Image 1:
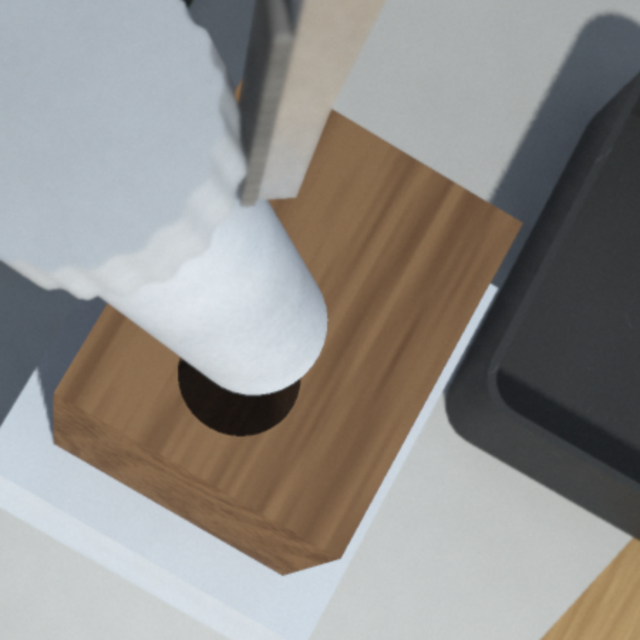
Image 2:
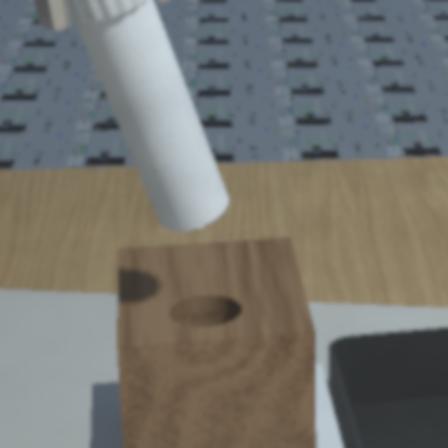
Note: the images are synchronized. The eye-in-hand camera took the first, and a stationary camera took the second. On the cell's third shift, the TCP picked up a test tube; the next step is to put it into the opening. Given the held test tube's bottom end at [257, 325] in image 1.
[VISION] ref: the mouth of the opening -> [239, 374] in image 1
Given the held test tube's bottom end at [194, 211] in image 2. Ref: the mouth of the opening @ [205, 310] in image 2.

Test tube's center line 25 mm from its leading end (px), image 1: [221, 285]
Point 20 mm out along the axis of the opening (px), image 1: [257, 348]
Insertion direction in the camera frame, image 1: [-0.13, 0.12, 0.98]
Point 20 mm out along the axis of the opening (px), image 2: [203, 251]
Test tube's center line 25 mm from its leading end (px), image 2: [167, 143]
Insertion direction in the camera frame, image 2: [-0.05, 0.94, 0.35]
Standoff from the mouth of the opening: 33.6 mm
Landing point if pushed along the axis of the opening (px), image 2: [198, 312]
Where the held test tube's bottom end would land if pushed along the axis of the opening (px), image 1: [226, 372]
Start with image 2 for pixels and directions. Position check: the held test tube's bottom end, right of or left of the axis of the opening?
Left
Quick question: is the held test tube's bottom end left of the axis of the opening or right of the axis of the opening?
Left
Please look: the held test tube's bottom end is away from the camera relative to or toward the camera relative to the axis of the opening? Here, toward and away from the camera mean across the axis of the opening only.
Toward
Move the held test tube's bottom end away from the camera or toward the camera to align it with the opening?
Away
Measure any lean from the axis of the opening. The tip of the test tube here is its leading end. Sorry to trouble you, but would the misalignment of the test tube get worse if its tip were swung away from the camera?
Yes
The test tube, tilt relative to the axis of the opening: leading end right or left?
Right
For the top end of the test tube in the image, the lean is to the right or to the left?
left
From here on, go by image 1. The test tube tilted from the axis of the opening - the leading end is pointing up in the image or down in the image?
Up
